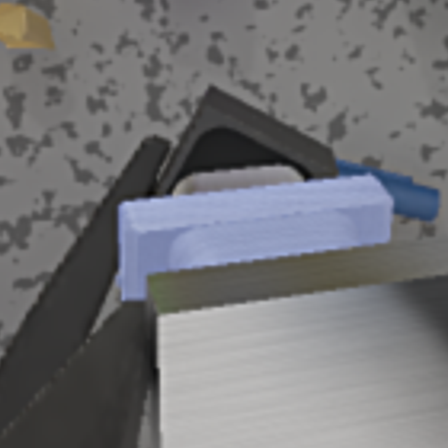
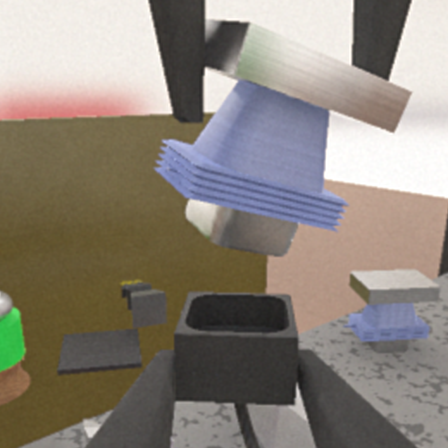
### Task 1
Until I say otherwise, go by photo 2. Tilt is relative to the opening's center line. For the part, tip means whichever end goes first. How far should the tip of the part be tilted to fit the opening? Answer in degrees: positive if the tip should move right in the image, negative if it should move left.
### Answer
+18°
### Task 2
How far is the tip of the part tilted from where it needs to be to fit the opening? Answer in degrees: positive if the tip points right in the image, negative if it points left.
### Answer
-18°
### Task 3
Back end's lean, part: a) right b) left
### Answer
a
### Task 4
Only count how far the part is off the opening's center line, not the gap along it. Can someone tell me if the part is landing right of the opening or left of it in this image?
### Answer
It's landing left of it.
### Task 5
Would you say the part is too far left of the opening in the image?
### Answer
Yes
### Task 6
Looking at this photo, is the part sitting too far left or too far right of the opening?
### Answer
It's sitting too far left.
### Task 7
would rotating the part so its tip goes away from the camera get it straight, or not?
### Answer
no
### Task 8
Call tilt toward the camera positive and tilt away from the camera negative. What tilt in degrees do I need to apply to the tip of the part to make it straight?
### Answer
+2°
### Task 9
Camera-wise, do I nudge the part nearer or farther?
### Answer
nearer
